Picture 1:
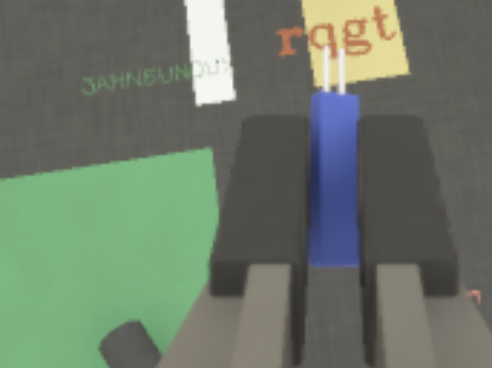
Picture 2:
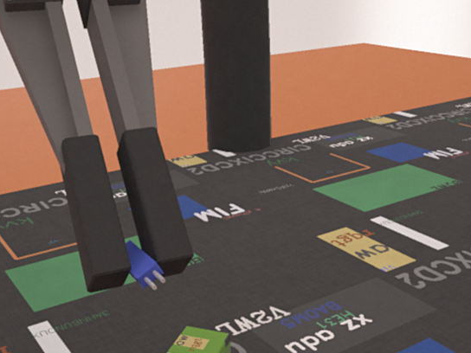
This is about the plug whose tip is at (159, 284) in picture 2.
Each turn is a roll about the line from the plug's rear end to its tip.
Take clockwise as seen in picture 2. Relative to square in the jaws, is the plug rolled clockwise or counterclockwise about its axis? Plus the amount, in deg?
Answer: Counterclockwise, 28.4°
